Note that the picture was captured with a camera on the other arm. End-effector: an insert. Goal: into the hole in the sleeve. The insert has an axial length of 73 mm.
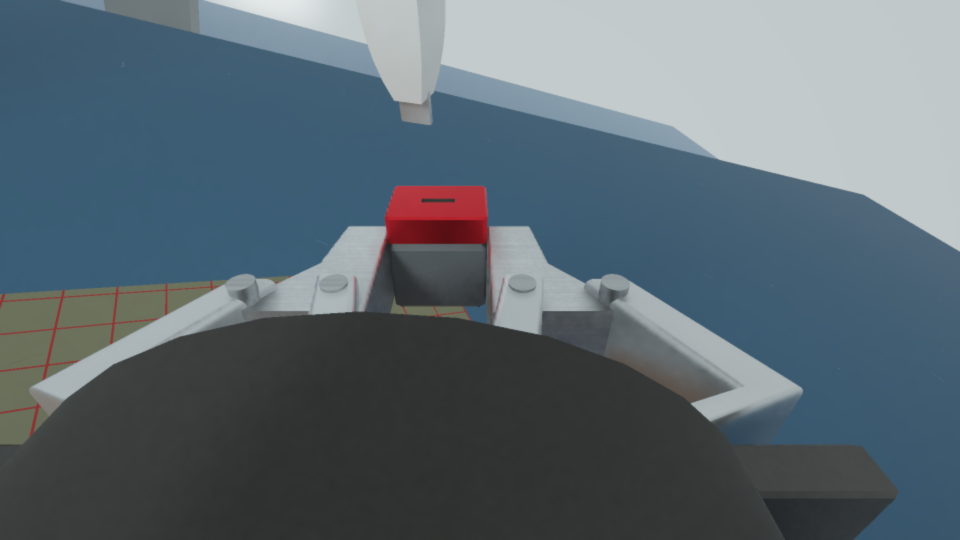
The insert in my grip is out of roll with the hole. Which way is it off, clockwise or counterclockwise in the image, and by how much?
Clockwise, by 21°.
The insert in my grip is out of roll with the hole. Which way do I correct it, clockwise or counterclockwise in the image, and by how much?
Counterclockwise, by 21°.
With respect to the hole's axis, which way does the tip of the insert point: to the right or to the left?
Right
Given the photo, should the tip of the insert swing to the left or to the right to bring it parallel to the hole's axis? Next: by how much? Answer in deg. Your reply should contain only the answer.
Left, 3 deg
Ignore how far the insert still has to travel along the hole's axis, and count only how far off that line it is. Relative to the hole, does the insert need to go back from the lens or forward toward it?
Forward toward the lens, 1.8 mm.
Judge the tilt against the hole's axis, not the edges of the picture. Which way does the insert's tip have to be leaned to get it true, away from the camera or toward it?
Toward
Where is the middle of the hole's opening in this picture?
[438, 200]
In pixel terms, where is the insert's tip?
[417, 122]
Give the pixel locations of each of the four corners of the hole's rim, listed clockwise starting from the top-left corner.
[421, 198], [455, 198], [454, 202], [420, 202]
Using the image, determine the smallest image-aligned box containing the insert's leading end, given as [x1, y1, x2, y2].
[401, 118, 433, 125]
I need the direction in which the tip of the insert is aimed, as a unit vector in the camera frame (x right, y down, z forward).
[0.03, 0.72, 0.69]
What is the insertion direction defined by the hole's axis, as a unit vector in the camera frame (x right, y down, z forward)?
[0.00, 0.82, 0.57]
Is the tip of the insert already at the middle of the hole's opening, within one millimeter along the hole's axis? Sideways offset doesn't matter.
No
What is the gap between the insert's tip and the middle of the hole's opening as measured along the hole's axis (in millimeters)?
15.9 mm
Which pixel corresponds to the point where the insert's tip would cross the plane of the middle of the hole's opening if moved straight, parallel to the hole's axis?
[422, 197]
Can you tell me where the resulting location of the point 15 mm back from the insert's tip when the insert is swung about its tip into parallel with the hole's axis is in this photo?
[411, 34]
